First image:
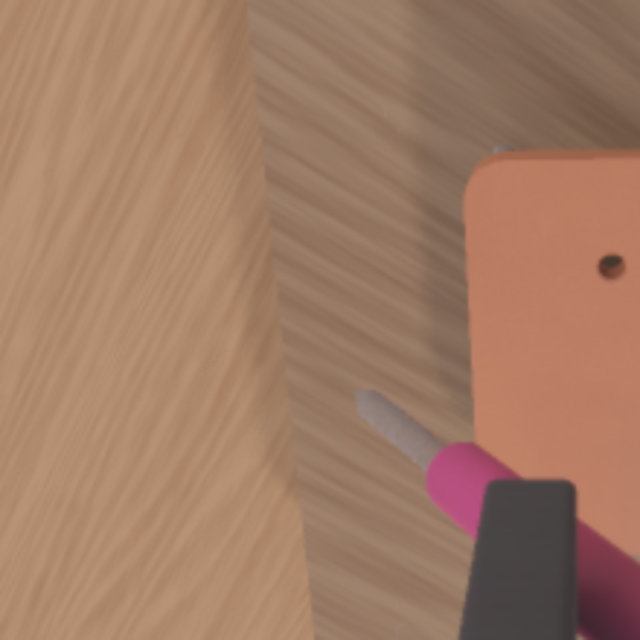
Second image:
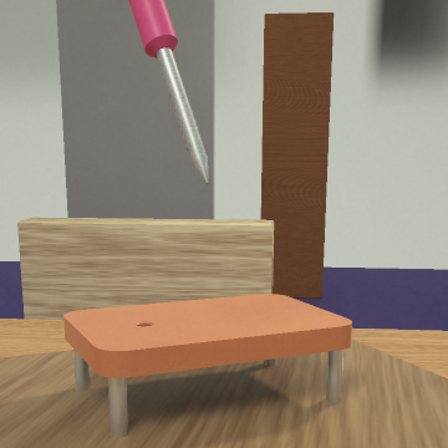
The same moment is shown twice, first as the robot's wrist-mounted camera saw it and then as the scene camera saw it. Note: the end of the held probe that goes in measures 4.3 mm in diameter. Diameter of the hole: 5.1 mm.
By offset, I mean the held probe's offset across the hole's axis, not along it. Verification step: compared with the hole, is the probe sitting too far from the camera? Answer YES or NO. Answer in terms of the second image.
NO
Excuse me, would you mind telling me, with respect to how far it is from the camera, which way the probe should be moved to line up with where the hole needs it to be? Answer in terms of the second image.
Farther from the camera
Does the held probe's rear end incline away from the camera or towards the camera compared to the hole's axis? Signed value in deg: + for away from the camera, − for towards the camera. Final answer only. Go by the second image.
26
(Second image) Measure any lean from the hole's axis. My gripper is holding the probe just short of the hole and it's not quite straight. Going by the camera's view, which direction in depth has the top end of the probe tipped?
Away from the camera
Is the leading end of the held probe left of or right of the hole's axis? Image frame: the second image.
right
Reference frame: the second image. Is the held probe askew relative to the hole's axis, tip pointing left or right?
right
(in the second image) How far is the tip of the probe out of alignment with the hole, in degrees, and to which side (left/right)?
16 degrees, right
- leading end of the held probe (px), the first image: [357, 393]
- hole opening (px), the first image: [611, 267]
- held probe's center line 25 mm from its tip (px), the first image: [417, 442]
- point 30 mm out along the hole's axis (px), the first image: [614, 327]
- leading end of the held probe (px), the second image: [207, 183]
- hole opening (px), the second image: [144, 324]
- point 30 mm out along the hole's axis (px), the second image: [141, 226]
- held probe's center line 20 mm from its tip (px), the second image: [183, 111]
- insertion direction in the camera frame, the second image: [0.00, 0.96, 0.26]
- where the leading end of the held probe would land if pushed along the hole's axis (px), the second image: [207, 354]
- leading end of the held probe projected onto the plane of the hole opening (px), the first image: [402, 292]
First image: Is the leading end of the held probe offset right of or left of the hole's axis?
left
